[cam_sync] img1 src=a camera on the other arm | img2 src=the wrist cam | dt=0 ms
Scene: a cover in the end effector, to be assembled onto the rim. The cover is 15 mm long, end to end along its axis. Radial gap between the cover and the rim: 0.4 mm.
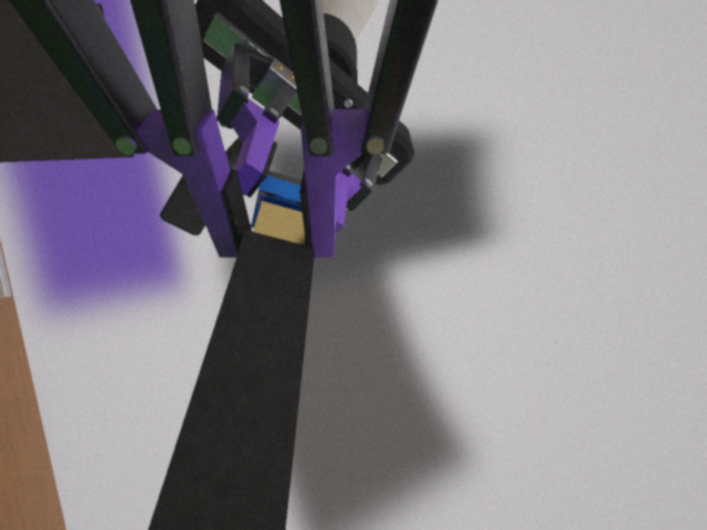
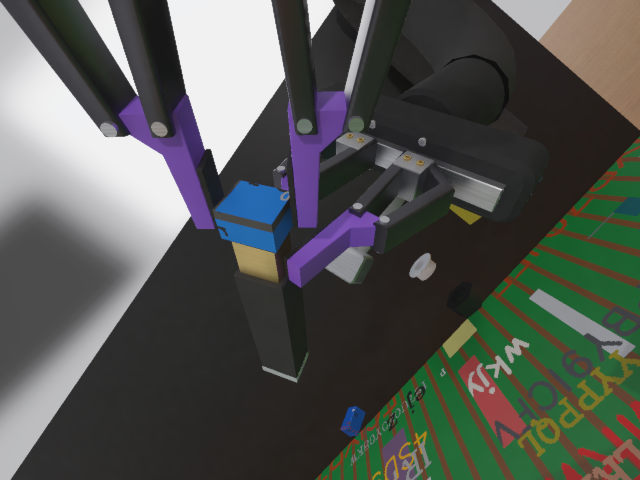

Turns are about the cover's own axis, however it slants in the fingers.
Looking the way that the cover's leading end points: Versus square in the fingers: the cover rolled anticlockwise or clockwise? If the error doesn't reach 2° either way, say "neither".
Clockwise
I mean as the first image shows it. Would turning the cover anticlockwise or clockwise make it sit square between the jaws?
Clockwise
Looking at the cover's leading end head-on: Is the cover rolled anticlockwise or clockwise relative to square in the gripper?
Anticlockwise
